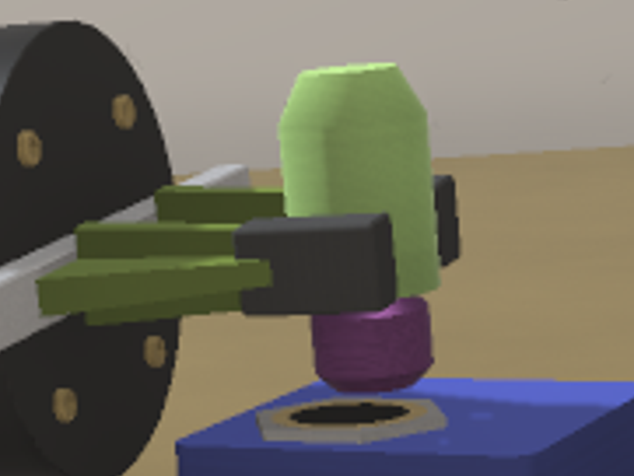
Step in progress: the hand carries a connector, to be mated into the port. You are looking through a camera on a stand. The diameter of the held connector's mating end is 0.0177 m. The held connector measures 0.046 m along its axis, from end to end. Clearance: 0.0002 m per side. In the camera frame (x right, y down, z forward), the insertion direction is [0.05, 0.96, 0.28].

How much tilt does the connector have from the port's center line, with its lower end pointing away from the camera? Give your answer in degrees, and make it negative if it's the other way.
+0.8
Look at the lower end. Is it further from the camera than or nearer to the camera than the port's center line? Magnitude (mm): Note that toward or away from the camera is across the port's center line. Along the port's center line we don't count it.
Unclear from this view: probably between 7.0 mm nearer and 6.0 mm further. A closer look or another angle would help.
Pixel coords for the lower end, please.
(375, 385)
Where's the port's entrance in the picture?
(348, 414)
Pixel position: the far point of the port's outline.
(348, 403)
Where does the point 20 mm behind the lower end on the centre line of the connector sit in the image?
(363, 250)
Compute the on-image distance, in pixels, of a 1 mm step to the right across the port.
6.7
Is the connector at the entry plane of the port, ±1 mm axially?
No
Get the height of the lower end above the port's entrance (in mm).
4.4
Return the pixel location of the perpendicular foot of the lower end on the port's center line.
(347, 385)
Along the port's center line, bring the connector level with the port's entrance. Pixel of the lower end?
(377, 414)
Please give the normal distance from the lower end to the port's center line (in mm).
4.5
